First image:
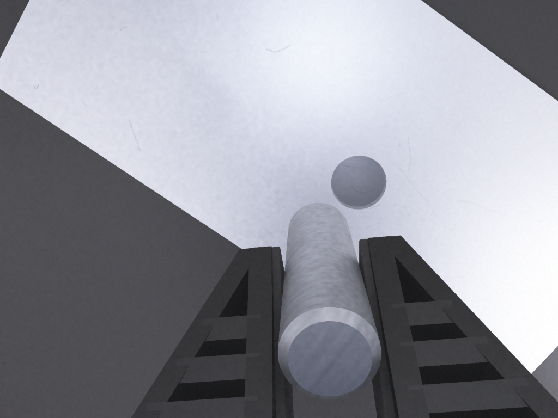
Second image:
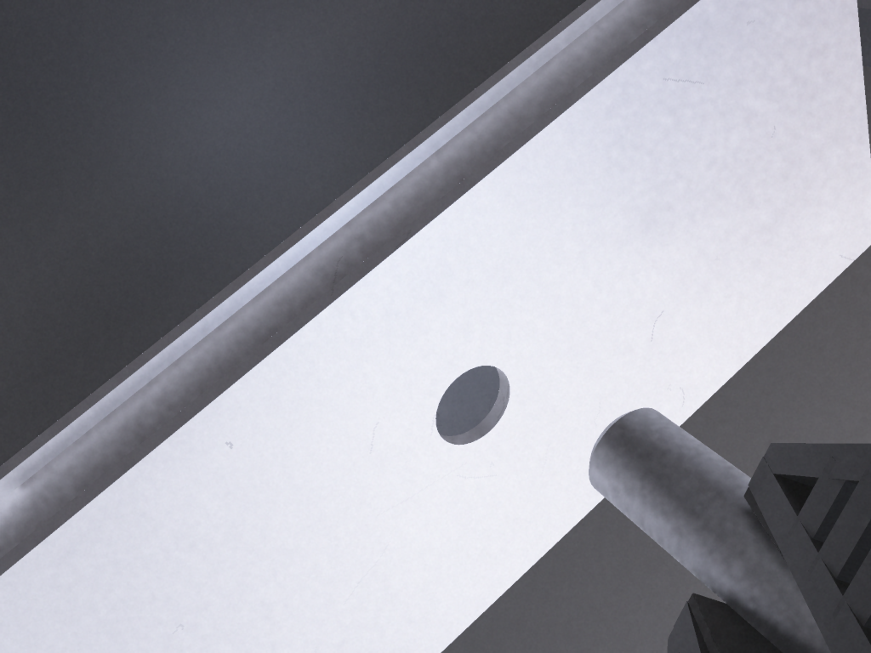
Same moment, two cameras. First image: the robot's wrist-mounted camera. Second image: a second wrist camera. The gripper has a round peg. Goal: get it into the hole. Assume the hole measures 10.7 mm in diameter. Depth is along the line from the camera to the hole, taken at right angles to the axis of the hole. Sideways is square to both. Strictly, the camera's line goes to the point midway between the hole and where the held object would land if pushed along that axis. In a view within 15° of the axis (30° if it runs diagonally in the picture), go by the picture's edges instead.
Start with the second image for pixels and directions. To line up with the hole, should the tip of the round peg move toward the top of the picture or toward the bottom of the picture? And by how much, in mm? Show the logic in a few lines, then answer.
Tip at x=620, y=445, hole at x=473, y=405
Gap along the axis ≈ 22.6 mm
Pushed straight in, it lands at x=484, y=344
Its miss has a component of 54.6 px toward the top of the picture
Scale that way ≈ 8.56 px/mm
Offset = 54.6 / 8.56 = 6.4 mm
Answer: down, 6.4 mm
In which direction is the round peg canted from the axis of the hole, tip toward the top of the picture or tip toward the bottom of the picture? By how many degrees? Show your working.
Tip at x=620, y=445
10 mm back along its center line: x=698, y=507
If it were straight, that would be at x=699, y=504
The difference has a component of 3.1 px toward the bottom of the picture
At about 11.43 px/mm, that's 3.1 / 11.43 = 0.3 mm
Its rear end leans asin(0.3 / 10) = 2° that way, so its tip points toward the top of the picture
Answer: up, 2 degrees
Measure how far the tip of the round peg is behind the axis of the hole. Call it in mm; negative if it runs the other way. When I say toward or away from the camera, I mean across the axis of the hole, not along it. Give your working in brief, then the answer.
The second image: tip at x=620, y=445, hole at x=473, y=405
The first image: tip at x=318, y=230, hole at x=358, y=182
Let g be the gap along the axis, d the offset away from the second image's camera, and s the offset downward in the second image
s ≈ -6.4 mm
In the second image it looks 13.2 mm out along the axis: 0.74 g + 0.67 d + 0.03 s = 13.2
In the first image it looks 5.3 mm out along the axis: 0.23 g - 0.77 d + 0.59 s = 5.3
Solving: g = 22.6 mm, d = -5.0 mm
Answer: -5.0
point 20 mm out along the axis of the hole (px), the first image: x=366, y=210
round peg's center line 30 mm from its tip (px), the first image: x=325, y=314
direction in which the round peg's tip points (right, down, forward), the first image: [0.04, -0.26, 0.96]
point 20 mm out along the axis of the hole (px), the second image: x=585, y=500
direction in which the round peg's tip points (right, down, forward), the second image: [-0.53, -0.44, 0.73]
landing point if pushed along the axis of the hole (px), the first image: x=318, y=195
